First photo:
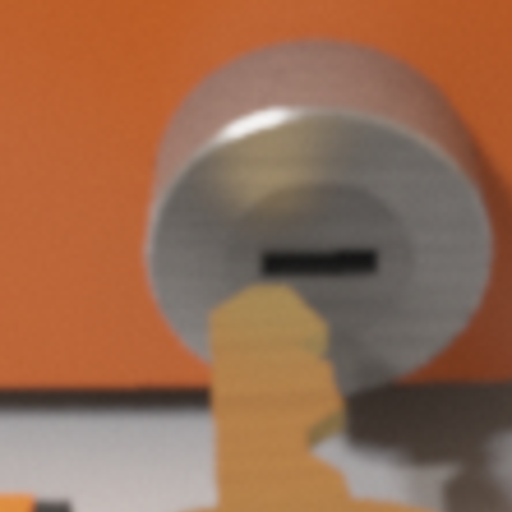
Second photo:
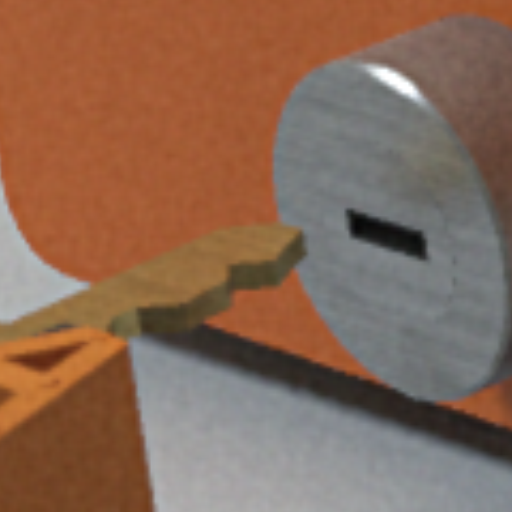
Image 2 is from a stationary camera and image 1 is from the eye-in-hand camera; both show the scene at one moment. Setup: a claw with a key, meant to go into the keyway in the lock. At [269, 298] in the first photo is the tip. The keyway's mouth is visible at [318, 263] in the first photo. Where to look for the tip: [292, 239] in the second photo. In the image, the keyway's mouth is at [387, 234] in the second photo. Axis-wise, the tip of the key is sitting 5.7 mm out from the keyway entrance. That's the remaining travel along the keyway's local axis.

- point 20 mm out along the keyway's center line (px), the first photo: [325, 428]
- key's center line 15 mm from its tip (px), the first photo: [280, 428]
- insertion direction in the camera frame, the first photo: [-0.04, -0.48, 0.87]
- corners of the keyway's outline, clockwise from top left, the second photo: [345, 207], [425, 232], [429, 262], [350, 237]
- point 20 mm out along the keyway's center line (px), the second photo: [174, 324]
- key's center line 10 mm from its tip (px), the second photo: [190, 285]
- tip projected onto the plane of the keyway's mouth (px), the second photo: [352, 214]
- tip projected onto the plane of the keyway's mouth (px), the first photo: [269, 255]
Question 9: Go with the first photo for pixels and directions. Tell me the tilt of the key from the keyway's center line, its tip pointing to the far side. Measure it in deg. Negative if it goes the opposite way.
-0.3
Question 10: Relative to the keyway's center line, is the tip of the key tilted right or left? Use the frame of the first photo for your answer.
left
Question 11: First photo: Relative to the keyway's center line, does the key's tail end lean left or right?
right
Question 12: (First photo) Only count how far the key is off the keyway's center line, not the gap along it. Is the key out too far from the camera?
No
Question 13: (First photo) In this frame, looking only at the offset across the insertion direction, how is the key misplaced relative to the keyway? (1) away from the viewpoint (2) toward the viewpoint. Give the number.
2
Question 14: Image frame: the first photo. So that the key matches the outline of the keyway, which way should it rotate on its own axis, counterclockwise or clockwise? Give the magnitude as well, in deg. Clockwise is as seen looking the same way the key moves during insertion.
0.0°
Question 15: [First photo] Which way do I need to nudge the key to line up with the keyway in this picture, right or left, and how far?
Right, 4 mm
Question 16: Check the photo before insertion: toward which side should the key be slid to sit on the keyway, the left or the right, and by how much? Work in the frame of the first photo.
The right, 4 mm
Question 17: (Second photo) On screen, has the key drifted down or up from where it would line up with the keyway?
Up
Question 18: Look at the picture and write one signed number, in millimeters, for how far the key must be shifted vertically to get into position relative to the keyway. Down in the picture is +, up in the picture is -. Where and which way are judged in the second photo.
+2 mm
